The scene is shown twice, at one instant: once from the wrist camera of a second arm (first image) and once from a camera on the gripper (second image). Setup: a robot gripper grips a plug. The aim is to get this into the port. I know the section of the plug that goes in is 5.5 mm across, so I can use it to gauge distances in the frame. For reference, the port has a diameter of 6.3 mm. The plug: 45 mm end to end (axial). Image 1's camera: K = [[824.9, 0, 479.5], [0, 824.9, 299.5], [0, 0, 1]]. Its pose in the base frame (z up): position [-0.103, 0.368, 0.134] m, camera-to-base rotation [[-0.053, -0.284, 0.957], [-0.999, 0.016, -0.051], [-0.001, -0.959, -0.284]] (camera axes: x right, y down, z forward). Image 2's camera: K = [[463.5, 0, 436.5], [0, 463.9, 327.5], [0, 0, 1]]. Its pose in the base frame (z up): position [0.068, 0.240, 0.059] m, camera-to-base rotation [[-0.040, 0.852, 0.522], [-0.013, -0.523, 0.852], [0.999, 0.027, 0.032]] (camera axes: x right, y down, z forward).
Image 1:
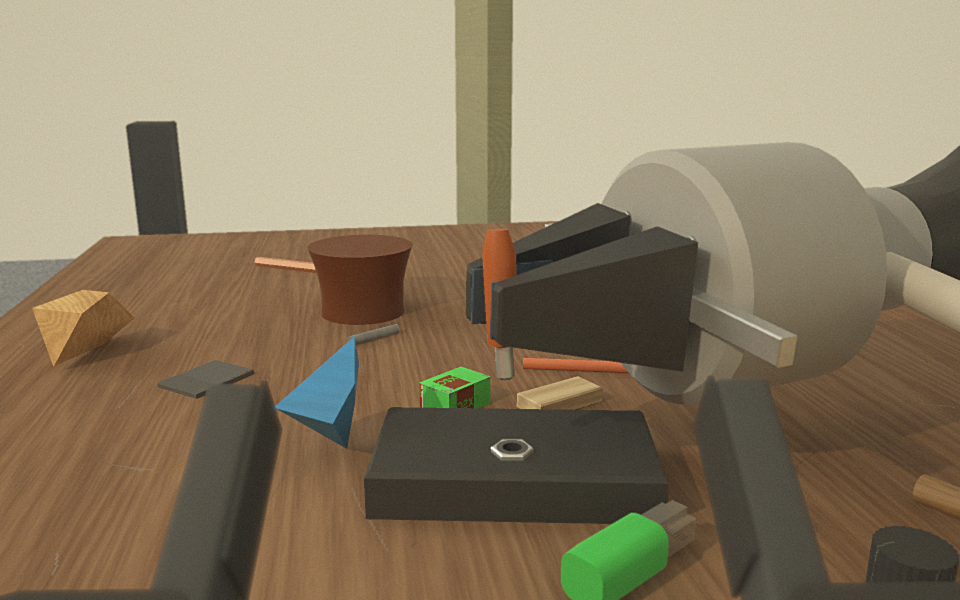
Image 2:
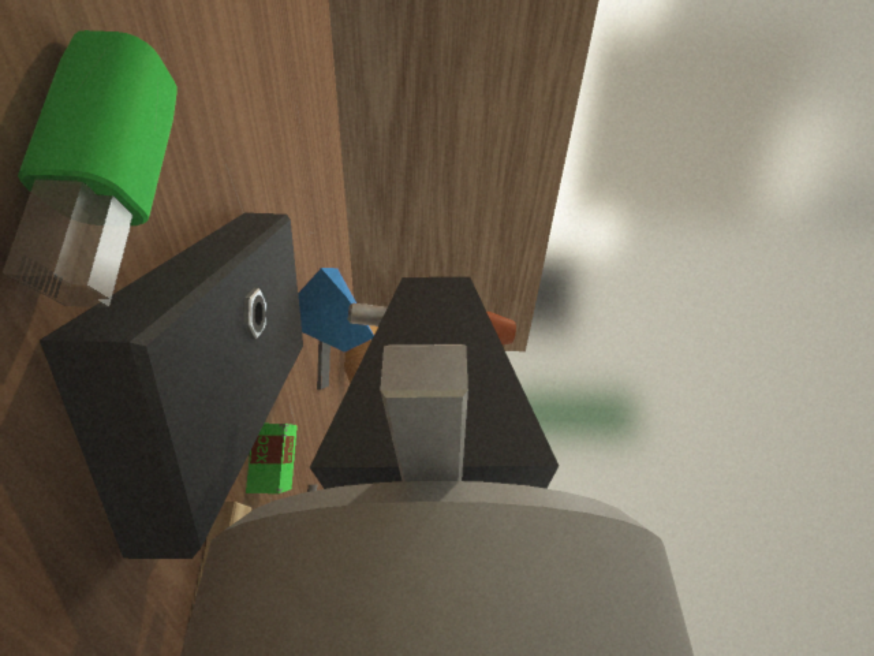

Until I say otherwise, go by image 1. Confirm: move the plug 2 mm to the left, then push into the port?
Not yet. That move goes the wrong way. Tilt the plug's rear end 3° to the right and 8° toward the viewer, pivoting on its leading end. Move the plug 2 mm to the right. Then slide it straight in.
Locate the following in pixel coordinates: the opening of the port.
(512, 447)
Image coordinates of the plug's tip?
(505, 378)
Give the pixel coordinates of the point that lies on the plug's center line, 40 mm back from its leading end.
(498, 247)
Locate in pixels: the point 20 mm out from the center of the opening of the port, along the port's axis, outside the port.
(512, 387)
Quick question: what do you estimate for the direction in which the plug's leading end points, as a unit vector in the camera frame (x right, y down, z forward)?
[0.06, 0.99, 0.15]
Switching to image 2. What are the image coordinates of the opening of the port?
(258, 313)
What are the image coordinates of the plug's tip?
(348, 312)
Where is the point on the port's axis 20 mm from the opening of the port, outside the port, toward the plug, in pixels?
(336, 315)
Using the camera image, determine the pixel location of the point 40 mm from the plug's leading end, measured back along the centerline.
(494, 330)
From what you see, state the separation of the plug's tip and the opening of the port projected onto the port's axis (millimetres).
23 mm
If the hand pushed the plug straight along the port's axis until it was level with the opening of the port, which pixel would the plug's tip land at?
(261, 310)
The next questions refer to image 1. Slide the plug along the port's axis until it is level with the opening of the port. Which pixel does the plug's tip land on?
(505, 447)
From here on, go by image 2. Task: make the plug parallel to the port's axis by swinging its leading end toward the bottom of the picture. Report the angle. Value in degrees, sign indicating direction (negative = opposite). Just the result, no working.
5
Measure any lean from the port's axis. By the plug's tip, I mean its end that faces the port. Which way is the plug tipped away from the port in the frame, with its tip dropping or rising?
rising
